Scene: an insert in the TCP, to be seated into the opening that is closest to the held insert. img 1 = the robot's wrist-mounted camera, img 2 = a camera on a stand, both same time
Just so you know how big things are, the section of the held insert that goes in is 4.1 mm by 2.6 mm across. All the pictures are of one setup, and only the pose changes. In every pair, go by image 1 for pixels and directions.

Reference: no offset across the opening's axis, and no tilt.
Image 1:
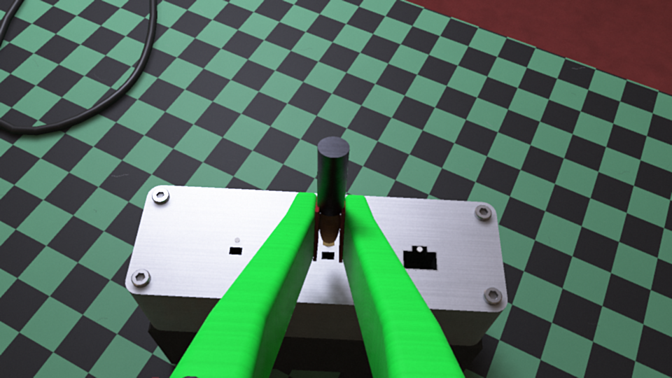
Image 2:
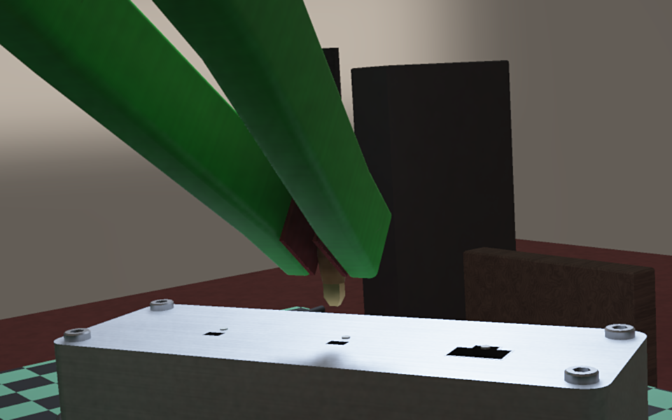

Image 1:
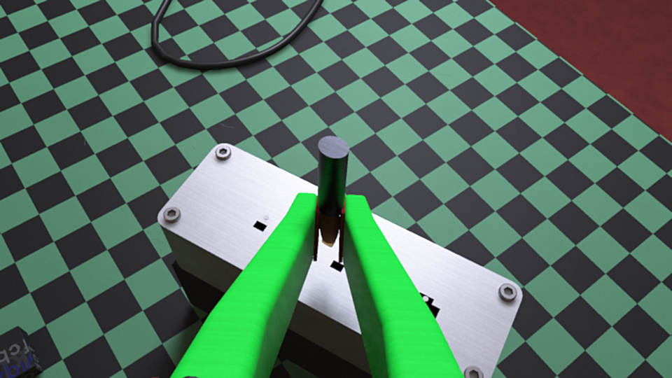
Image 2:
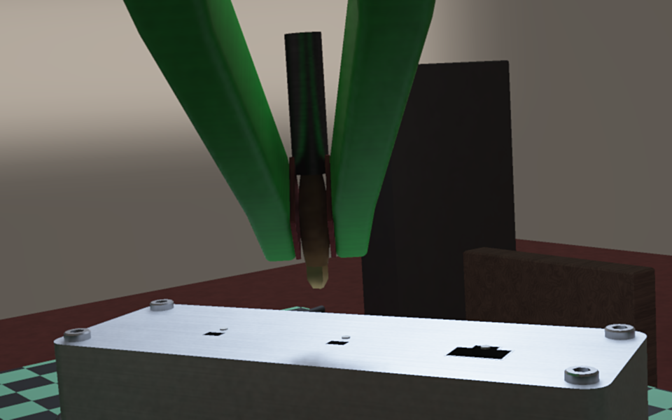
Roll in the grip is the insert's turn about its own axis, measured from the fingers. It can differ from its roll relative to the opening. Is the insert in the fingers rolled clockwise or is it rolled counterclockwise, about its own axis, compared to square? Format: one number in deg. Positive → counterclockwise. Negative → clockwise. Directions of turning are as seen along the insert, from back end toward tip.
-27
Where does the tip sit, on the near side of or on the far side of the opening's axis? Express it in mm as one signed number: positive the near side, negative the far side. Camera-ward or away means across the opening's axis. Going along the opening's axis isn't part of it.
-2.2
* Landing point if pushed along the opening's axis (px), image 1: (327, 260)

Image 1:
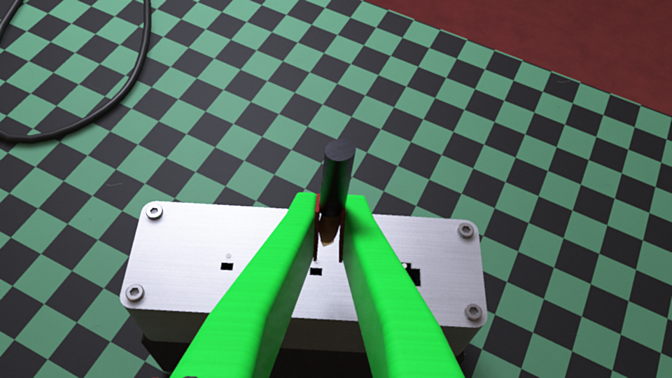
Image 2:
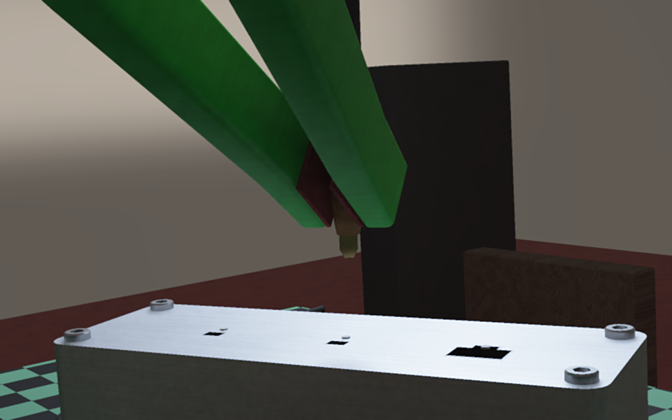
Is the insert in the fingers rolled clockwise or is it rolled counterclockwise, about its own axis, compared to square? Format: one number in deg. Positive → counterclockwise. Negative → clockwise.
27
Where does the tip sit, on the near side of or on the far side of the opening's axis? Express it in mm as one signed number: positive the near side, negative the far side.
-2.0
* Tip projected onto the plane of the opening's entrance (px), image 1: (324, 267)

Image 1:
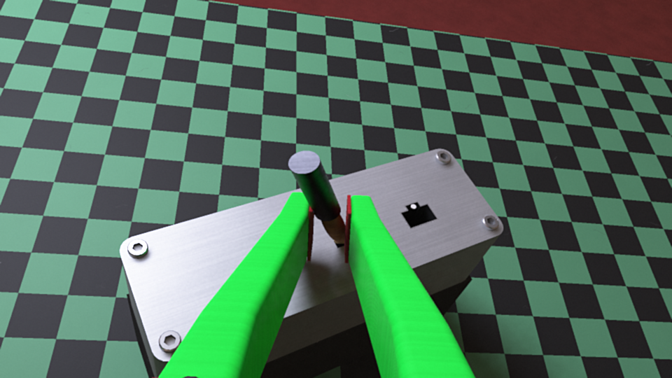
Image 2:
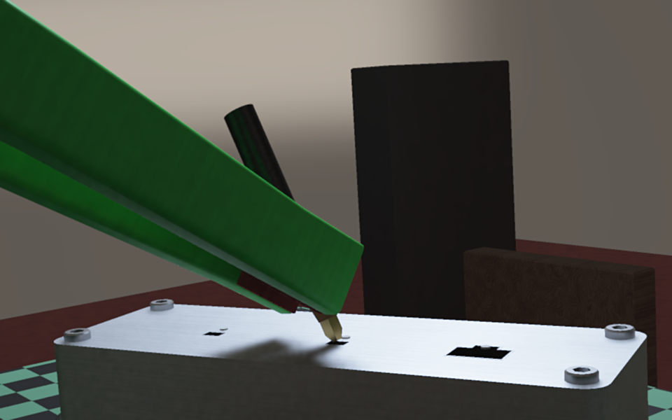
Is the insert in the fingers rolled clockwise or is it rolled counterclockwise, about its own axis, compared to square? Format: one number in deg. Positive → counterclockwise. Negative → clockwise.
1
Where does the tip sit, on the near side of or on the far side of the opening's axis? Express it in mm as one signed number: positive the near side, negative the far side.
0.0
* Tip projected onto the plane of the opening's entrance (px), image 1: (341, 242)
